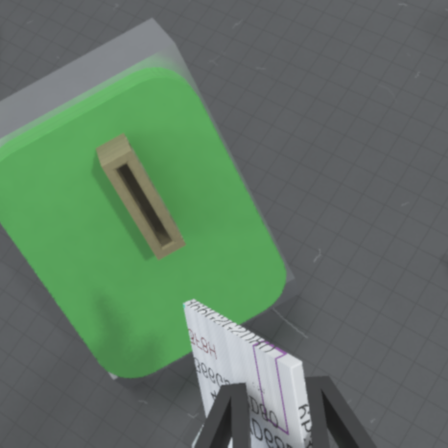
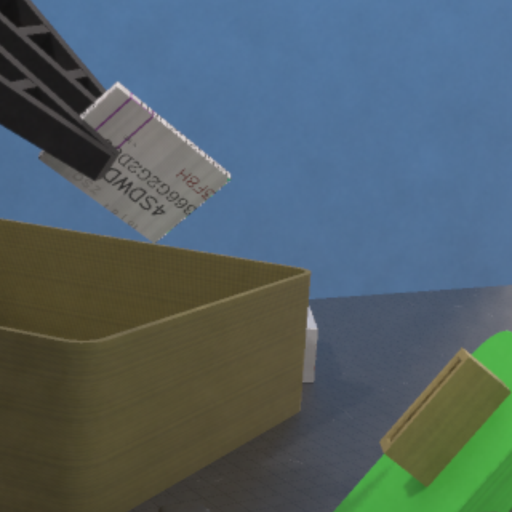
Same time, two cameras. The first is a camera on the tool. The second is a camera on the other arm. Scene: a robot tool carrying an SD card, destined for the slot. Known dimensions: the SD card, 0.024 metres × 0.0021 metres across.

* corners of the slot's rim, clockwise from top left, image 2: (457, 358), (459, 361), (389, 441), (387, 437)
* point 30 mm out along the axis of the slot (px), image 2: (327, 321)
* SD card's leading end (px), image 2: (192, 209)
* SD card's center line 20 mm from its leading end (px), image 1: (262, 405)
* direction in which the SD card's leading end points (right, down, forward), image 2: [0.62, 0.53, 0.58]
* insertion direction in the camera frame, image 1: [-0.24, -0.40, 0.88]
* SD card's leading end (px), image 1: (200, 361)
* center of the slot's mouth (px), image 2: (423, 399)
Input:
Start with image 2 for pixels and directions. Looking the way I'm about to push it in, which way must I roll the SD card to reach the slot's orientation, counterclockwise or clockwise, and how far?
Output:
Counterclockwise, 18.6°.
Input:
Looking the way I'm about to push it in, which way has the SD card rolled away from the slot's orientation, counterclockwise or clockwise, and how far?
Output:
Clockwise, 18.6°.
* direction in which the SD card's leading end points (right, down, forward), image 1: [-0.51, -0.20, 0.83]
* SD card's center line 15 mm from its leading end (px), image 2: (140, 169)
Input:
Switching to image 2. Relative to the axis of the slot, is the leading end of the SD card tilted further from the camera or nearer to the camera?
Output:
further
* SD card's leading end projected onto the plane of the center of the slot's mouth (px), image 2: (423, 397)
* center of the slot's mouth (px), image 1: (145, 207)
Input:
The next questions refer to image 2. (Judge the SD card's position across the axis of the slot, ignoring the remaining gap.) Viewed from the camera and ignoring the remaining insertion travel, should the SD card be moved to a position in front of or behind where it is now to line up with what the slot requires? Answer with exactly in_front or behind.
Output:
in_front
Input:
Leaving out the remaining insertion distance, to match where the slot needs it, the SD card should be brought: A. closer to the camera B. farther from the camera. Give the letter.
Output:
A
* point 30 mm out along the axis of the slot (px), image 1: (167, 260)
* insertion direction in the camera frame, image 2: [0.73, 0.62, 0.27]
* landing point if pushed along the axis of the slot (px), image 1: (140, 209)
